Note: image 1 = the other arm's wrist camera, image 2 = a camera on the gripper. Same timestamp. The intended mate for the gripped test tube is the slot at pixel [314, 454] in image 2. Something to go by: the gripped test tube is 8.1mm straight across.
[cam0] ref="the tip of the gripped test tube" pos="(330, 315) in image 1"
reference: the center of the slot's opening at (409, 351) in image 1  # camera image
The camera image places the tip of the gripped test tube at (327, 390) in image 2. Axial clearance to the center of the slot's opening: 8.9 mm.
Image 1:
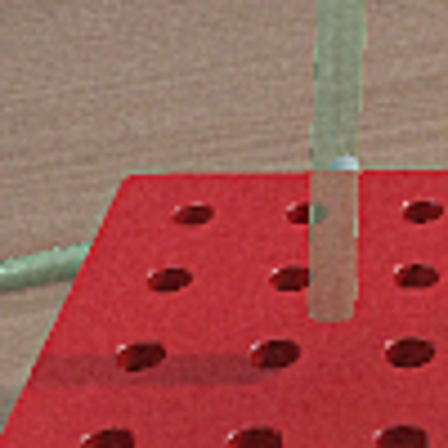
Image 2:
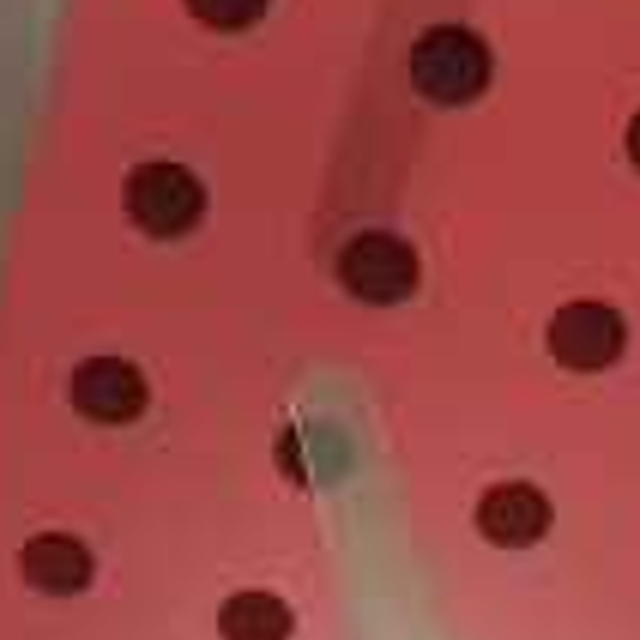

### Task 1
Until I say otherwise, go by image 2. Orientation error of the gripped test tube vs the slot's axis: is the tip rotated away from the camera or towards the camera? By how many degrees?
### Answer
Towards, 6.3°

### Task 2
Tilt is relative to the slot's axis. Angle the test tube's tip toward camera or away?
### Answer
away

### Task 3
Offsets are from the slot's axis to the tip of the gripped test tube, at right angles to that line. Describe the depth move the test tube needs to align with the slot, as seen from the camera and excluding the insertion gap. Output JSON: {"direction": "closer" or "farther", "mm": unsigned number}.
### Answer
{"direction": "farther", "mm": 13}
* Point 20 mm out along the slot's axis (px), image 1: (402, 256)
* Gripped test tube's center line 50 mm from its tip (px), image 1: (340, 22)
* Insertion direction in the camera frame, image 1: [0.03, 0.85, 0.52]
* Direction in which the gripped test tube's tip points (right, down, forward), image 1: [-0.05, 0.97, 0.22]
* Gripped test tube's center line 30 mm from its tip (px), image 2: (389, 594)
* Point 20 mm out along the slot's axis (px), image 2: (290, 555)
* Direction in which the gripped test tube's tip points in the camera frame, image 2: [-0.28, -0.50, 0.82]
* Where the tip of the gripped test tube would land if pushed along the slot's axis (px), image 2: (336, 352)
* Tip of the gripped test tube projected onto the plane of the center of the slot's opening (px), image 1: (335, 357)
